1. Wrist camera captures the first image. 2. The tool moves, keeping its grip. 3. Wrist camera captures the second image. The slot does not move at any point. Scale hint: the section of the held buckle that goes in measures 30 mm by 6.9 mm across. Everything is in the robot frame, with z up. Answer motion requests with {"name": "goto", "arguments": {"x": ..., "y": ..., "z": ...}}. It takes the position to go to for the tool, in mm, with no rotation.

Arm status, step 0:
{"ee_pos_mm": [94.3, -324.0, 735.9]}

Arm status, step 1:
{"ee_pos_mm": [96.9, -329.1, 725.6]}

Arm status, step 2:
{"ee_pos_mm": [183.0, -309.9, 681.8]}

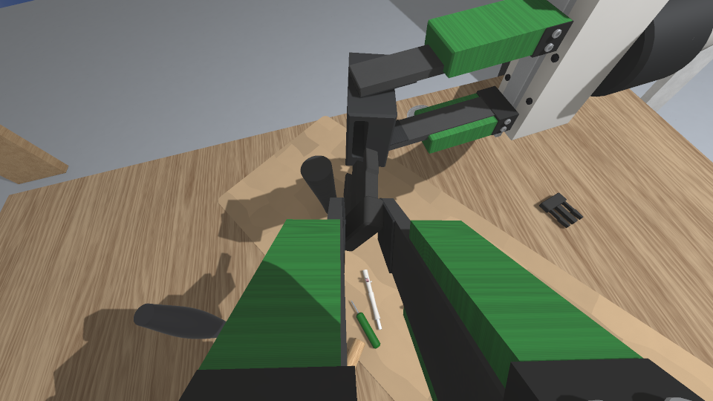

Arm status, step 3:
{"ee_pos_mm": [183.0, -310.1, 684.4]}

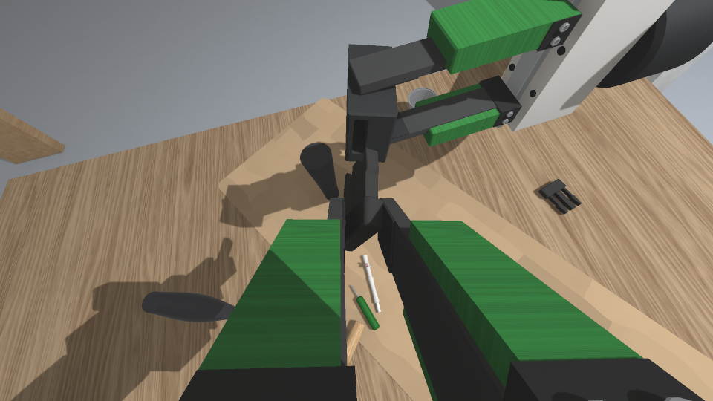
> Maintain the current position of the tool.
{"name": "goto", "arguments": {"x": 183.0, "y": -310.1, "z": 684.4}}
